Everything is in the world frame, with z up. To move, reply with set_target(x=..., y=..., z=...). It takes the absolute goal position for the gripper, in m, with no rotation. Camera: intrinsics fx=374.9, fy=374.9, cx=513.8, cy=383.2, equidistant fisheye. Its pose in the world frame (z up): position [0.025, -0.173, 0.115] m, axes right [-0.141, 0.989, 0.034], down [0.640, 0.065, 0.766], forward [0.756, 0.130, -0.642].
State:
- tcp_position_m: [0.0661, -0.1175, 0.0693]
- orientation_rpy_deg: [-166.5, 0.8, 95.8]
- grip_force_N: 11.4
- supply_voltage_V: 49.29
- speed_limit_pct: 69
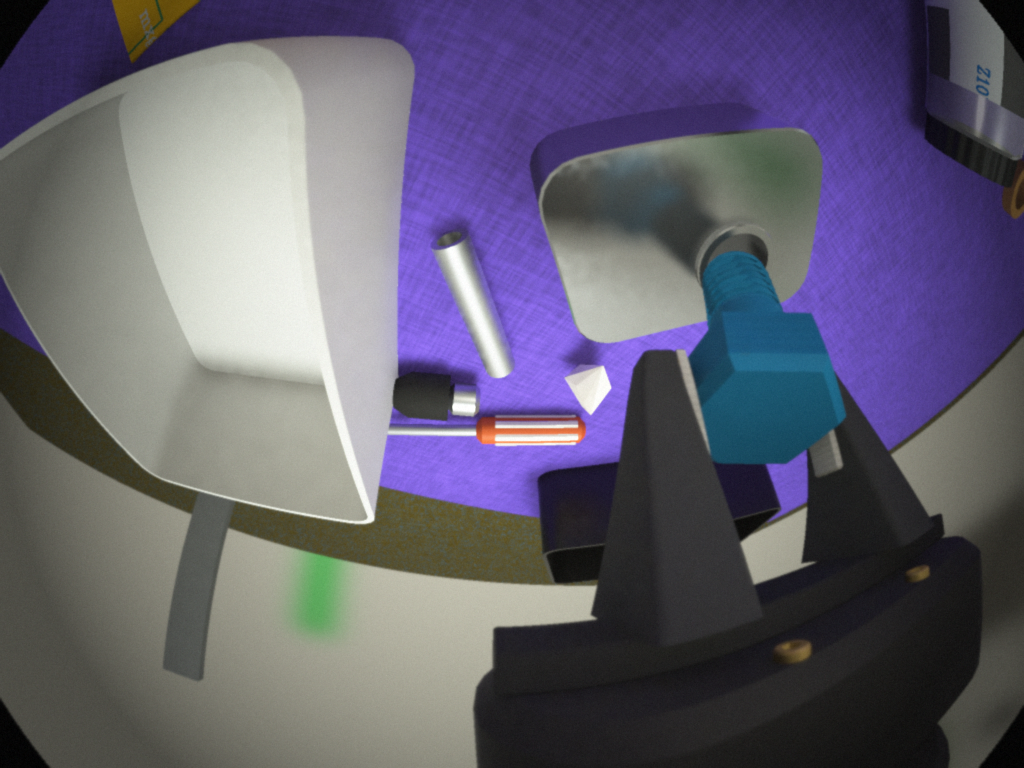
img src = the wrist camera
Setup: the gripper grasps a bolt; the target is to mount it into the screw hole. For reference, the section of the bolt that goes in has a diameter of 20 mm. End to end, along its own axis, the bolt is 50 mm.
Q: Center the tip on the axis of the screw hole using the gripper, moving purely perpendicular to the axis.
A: set_target(x=0.0632, y=-0.1152, z=0.0693)
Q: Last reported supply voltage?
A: 49.29 V
